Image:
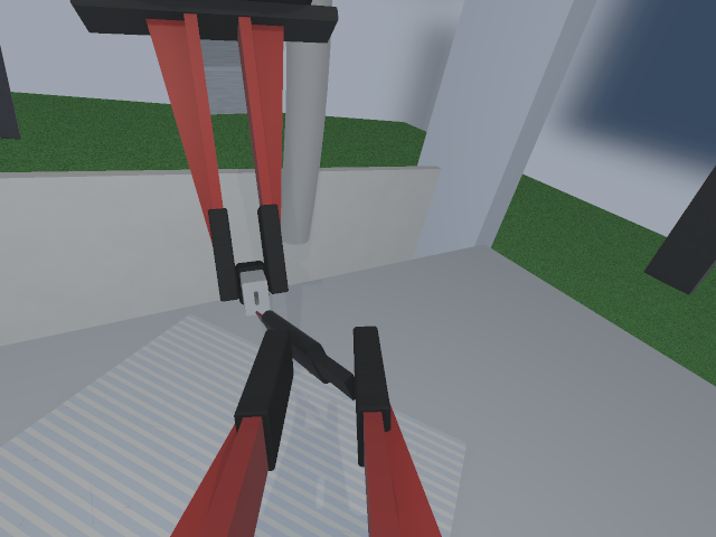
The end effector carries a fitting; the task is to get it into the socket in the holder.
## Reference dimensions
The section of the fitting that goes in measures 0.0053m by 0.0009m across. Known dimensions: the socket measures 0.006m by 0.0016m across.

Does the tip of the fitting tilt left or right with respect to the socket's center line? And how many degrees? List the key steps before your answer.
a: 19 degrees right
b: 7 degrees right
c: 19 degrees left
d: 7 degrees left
Tip at (259, 316)
50 mm back along its center line: (336, 374)
If it were straight, that would be at (280, 395)
The difference has a component of 60.8 px right
At about 3.79 px/mm, that's 60.8 / 3.79 = 16.0 mm
Its rear end leans asin(16.0 / 50) = 19° that way, so its tip points left
Answer: c
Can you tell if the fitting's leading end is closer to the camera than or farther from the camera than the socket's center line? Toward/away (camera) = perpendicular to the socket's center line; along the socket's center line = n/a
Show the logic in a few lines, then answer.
Tip at (259, 316), socket at (256, 298)
Gap along the axis ≈ 13.2 mm
Pushed straight in, it lands at (255, 302)
Its miss has a component of 4.0 px farther from the camera
Scale that way ≈ 2.3 px/mm
Offset = 4.0 / 2.3 = 1.7 mm
Answer: Farther
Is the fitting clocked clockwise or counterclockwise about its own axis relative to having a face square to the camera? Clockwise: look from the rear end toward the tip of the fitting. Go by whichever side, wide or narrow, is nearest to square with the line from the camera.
Clockwise
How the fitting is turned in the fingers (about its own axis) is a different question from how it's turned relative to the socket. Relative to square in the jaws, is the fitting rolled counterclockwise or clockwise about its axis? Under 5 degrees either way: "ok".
Counterclockwise
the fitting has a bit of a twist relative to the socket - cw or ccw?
ccw
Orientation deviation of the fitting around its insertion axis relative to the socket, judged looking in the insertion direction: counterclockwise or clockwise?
counterclockwise
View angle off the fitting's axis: 32 degrees
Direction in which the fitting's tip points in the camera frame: [-0.62, -0.23, 0.75]
